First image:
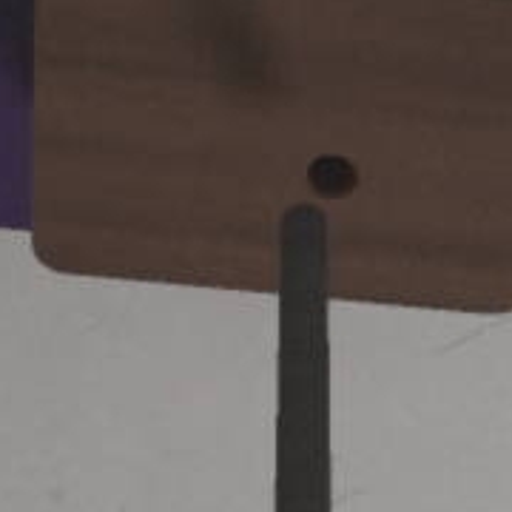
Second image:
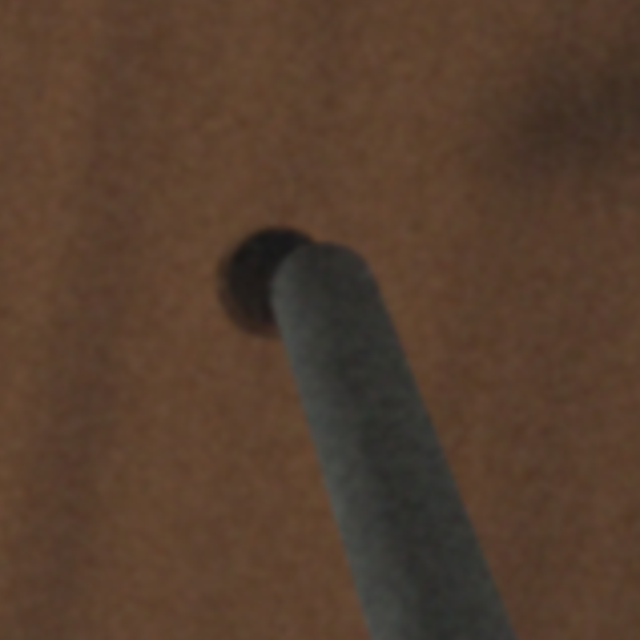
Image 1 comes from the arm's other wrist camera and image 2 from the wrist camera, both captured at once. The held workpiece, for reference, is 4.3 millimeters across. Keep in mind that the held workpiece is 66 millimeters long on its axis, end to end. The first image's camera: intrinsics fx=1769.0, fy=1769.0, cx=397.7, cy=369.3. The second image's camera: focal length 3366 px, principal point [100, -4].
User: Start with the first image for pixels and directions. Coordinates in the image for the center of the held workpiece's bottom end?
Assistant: [304, 222]
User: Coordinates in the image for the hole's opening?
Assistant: [330, 176]
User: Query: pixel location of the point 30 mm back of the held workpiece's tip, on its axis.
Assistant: [303, 445]
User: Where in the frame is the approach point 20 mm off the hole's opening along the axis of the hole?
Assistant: [330, 315]
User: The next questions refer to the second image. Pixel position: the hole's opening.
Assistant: [278, 280]
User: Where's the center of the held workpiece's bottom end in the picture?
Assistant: [323, 292]
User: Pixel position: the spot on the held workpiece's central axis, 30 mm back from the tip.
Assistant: [430, 604]
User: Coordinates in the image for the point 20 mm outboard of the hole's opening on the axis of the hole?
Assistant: [306, 451]
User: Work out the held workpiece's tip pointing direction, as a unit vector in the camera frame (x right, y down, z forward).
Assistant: [-0.05, -0.24, 0.97]
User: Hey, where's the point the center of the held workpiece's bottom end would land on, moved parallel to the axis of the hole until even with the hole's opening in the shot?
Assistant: [310, 227]
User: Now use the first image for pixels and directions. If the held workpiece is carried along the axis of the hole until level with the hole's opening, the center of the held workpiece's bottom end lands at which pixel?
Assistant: [305, 165]
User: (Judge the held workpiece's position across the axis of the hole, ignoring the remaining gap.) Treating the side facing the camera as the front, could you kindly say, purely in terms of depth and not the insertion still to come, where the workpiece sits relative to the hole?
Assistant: In front of it
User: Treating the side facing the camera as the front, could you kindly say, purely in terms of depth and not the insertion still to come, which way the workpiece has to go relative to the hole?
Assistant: Toward the back
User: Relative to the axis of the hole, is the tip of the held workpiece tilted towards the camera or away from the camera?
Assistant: away
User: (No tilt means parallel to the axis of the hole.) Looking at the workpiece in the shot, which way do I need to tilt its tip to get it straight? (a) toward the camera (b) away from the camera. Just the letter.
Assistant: a
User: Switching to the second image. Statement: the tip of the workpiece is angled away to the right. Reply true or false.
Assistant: false
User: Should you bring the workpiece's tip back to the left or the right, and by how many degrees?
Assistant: The right, 3°
